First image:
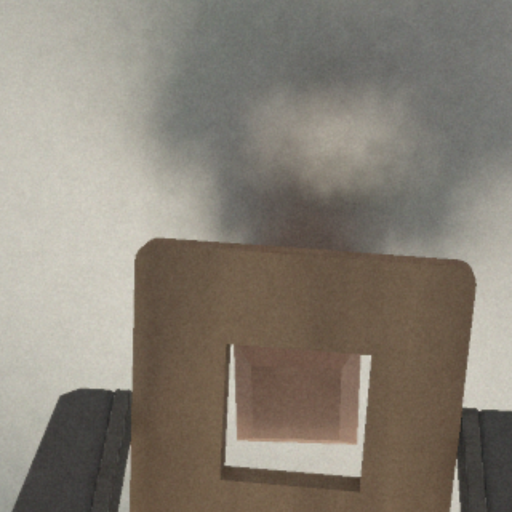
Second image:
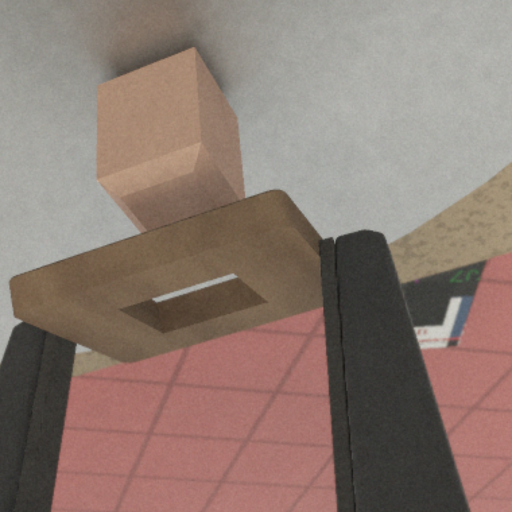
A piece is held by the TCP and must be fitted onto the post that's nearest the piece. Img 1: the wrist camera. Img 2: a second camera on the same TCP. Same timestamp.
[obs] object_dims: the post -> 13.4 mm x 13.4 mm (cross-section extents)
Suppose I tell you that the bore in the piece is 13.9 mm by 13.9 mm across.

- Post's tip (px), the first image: (296, 404)
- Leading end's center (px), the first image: (296, 406)
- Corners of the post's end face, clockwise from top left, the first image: (251, 366), (341, 368), (339, 440), (252, 437)
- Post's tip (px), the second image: (173, 208)
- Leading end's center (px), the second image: (188, 272)
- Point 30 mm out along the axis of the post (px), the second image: (184, 436)
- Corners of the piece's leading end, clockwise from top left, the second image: (2, 278), (281, 184), (346, 267), (121, 335)
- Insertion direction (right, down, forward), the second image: [-0.03, -0.83, 0.56]
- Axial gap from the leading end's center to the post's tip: 6.5 mm
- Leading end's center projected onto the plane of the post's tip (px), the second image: (186, 229)
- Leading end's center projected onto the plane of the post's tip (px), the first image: (300, 370)

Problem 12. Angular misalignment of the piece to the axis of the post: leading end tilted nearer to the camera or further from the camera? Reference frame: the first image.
Further

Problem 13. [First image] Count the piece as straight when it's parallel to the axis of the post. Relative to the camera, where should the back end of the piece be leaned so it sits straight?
Away from the camera

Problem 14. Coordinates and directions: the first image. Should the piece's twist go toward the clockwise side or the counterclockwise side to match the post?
counterclockwise

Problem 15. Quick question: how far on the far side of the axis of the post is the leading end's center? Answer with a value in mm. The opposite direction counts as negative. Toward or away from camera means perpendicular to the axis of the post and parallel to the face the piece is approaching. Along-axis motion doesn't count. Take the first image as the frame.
-4.4

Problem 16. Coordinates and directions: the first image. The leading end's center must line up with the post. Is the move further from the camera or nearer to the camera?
Further

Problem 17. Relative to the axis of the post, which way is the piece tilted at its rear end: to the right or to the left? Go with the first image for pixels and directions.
Left
